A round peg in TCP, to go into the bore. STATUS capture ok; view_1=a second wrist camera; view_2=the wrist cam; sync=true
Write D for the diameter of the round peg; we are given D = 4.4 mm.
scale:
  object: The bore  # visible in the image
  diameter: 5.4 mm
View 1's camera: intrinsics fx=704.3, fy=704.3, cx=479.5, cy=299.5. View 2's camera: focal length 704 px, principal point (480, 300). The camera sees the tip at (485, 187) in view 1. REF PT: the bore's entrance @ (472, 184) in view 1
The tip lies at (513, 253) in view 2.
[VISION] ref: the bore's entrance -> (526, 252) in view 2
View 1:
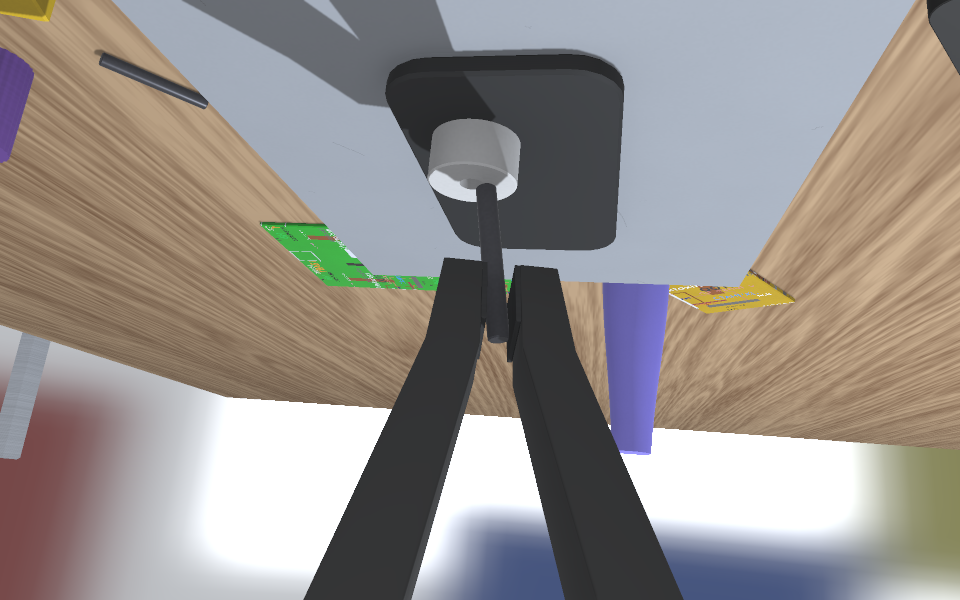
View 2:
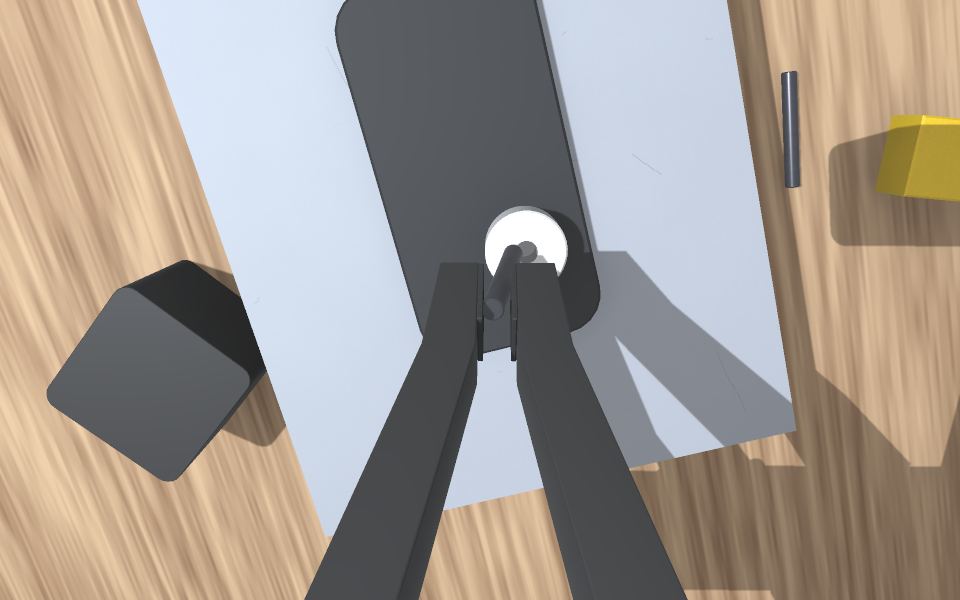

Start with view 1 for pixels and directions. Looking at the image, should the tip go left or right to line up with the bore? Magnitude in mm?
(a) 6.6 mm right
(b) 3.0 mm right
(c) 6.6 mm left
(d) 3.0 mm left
d
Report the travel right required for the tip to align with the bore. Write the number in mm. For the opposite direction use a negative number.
-3.0
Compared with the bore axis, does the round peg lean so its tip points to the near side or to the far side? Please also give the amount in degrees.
Far side, 7.2°
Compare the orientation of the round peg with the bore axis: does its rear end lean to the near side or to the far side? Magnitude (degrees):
Near side, 7.2°
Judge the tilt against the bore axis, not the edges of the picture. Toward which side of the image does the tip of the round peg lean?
Left
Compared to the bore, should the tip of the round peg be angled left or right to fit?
Right.
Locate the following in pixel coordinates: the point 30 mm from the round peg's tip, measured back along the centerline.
(496, 318)
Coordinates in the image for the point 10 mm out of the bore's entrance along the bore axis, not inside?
(467, 227)
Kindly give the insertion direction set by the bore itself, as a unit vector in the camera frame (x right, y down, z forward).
[0.09, -0.96, 0.27]
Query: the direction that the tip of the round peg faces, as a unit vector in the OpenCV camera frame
[-0.07, -0.92, 0.39]
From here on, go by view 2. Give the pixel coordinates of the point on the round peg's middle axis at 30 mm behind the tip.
(495, 301)
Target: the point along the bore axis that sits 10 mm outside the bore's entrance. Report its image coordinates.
(528, 260)
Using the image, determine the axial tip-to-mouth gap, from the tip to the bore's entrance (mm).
0.5 mm
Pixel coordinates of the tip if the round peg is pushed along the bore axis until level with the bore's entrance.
(513, 252)
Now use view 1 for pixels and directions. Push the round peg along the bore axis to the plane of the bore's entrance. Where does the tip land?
(486, 185)
